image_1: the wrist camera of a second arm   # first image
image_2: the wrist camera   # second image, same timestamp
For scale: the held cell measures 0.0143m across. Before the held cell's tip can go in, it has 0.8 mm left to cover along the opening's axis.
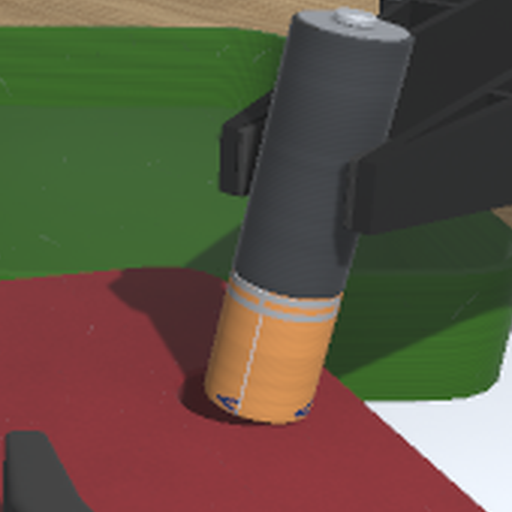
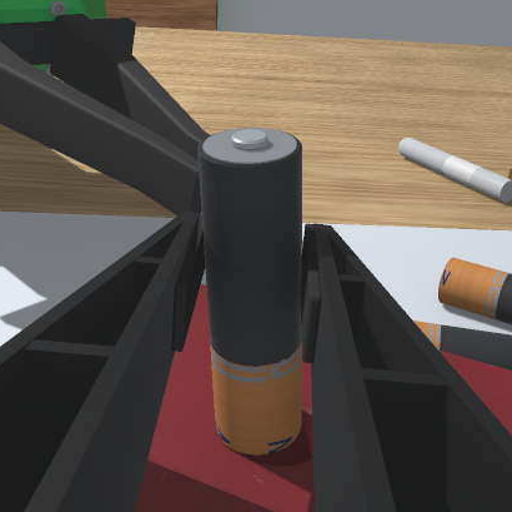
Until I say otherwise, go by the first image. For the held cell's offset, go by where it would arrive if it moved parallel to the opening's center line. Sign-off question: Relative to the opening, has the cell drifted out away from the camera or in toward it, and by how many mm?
In toward the camera, 2.1 mm
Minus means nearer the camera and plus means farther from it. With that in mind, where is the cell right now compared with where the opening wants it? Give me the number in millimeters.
-2.1 mm
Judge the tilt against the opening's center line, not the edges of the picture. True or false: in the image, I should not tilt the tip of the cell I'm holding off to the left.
True
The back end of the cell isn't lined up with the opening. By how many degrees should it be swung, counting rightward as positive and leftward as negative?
-6°
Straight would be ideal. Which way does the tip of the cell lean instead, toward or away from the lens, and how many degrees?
Toward the lens, 2°
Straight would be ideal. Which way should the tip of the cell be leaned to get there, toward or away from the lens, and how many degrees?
Away from the lens, 2°
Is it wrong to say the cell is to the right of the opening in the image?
No
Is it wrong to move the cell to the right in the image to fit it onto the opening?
Yes
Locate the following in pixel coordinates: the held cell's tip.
(256, 398)
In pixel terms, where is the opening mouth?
(236, 394)
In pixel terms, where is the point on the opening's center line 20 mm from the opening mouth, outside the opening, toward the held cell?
(255, 257)
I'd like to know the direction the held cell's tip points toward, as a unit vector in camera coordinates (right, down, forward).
[-0.13, 0.88, 0.46]
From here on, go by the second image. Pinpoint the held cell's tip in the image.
(258, 424)
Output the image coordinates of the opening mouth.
(278, 430)
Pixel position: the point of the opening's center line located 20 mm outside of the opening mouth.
(284, 326)
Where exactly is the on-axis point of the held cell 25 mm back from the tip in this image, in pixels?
(254, 298)
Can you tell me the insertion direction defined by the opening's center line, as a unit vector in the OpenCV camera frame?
[-0.05, 0.93, 0.37]
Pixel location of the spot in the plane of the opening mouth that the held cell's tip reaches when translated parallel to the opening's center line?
(258, 428)
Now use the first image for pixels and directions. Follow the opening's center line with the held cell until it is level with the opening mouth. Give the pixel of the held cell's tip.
(255, 404)
